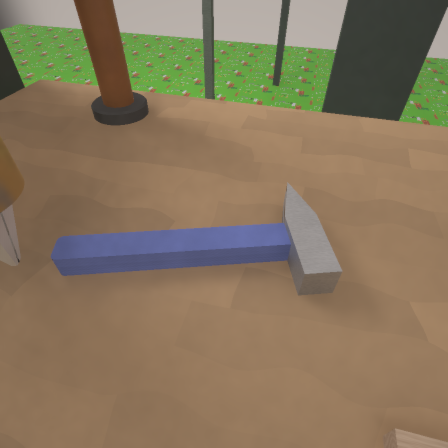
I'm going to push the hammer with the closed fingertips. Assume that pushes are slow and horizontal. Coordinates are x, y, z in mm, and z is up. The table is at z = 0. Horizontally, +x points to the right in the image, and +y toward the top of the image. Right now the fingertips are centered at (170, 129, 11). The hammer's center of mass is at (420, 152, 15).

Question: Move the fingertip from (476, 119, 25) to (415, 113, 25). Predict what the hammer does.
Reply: It slides, and turns clockwise by about 30° (seen from above).
